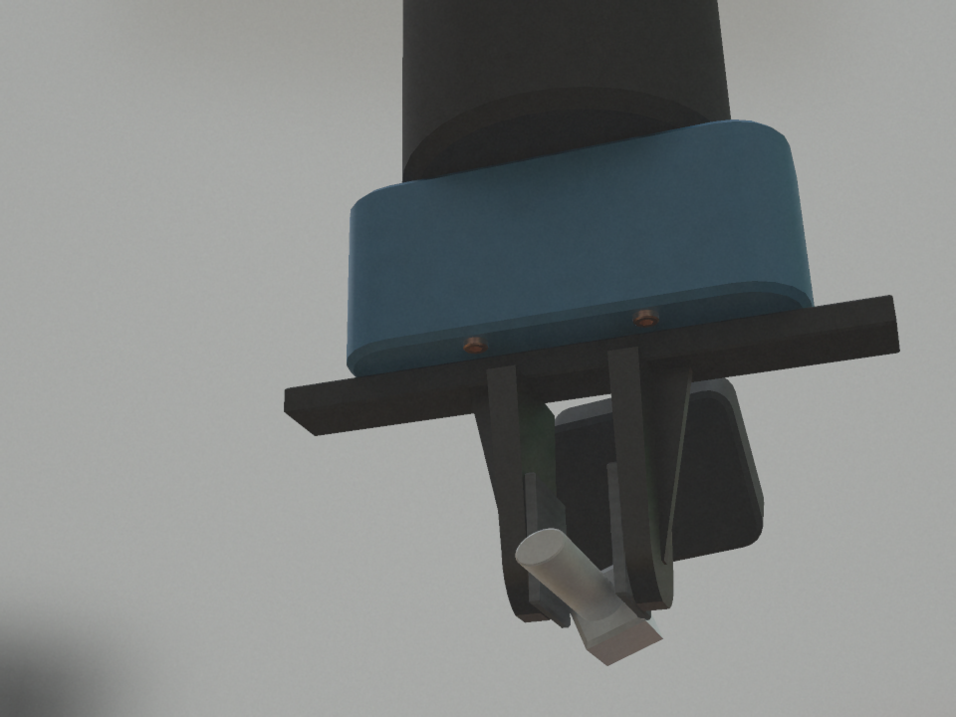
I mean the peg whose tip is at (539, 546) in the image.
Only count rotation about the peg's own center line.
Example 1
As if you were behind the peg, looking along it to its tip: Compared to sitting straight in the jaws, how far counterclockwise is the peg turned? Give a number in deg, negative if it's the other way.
-20.9

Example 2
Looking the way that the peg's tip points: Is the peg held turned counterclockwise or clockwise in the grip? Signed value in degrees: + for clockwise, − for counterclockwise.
20.9
